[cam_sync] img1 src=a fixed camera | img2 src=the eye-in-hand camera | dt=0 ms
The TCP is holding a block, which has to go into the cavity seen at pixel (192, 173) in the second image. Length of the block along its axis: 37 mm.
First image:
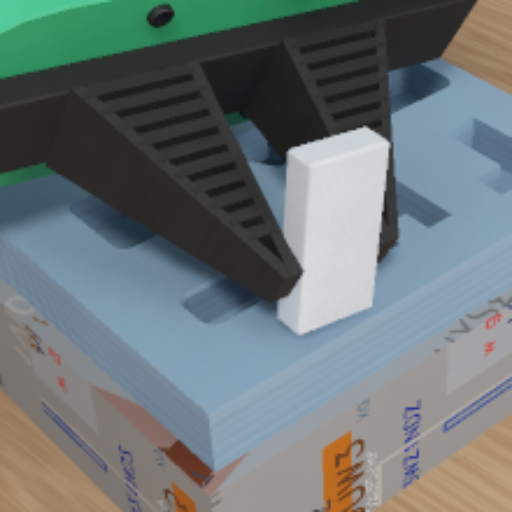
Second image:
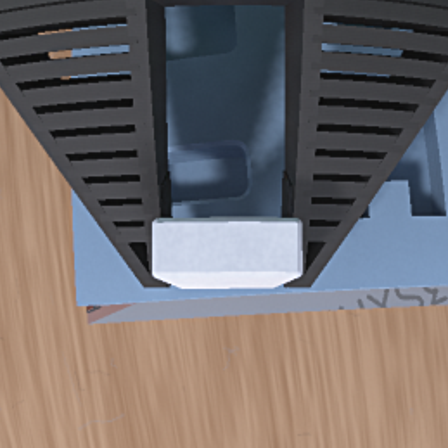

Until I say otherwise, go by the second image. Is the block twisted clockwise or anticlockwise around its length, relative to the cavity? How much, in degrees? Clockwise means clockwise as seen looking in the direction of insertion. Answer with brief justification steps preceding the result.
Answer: Across its tip, its midline runs from x=182, y=269 to x=272, y=269
Matched to the cavity, that would run from x=182, y=271 to x=271, y=266
So it's rolled about 3° clockwise
Answer: clockwise, 3°

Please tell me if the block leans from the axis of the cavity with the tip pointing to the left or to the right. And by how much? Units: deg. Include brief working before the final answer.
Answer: Tip at x=227, y=269
30 mm back along its center line: x=227, y=252
If it were straight, that would be at x=197, y=255
The difference has a component of 29.5 px to the right
At about 7.49 px/mm, that's 29.5 / 7.49 = 3.9 mm
Its top leans asin(3.9 / 30) = 7° that way, so its tip points to the left
Answer: left, 7°

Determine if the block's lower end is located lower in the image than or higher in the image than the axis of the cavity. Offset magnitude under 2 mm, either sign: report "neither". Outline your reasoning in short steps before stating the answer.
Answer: Tip at x=227, y=269, cavity at x=192, y=173
Gap along the axis ≈ 2.2 mm
Pushed straight in, it lands at x=228, y=269
Its miss has a component of 97.2 px toward the bottom of the picture
Scale that way ≈ 5.08 px/mm
Offset = 97.2 / 5.08 = 19.1 mm
Answer: lower

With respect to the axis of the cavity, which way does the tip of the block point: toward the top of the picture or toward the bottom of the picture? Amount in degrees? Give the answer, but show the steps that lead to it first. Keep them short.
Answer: Tip at x=227, y=269
30 mm back along its center line: x=227, y=252
If it were straight, that would be at x=197, y=255
The difference has a component of 2.5 px toward the top of the picture
At about 7.53 px/mm, that's 2.5 / 7.53 = 0.3 mm
Its top leans asin(0.3 / 30) = 1° that way, so its tip points toward the bottom of the picture
Answer: down, 1°
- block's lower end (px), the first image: x=325, y=313
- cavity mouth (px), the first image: x=238, y=288
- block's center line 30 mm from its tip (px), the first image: x=336, y=178
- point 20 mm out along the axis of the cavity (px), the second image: x=168, y=145
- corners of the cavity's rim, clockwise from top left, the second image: x=138, y=154, x=244, y=142, x=248, y=195, x=141, y=205
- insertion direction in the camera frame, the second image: [0.15, -0.07, 0.99]
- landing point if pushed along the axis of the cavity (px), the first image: x=325, y=322

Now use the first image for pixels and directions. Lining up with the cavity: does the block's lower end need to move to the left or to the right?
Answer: left
